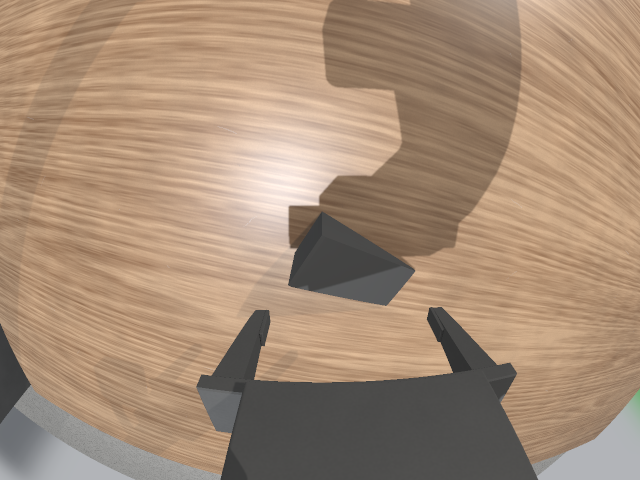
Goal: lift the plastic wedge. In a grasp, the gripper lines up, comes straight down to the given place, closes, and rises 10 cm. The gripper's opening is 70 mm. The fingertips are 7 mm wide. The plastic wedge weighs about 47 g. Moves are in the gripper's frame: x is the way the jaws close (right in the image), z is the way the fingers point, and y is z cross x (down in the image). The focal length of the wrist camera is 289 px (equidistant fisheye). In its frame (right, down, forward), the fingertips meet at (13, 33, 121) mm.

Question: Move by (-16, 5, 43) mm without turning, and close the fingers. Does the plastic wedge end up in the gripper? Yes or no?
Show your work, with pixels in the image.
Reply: Open fingertips: (255, 278) and (376, 278)
Their height above the table: 23 mm
Way in: clear.
The fingers overlap it by 16 mm from their tips.
They meet a corner or a slope.
That's too steep for friction to hold.
Answer: No
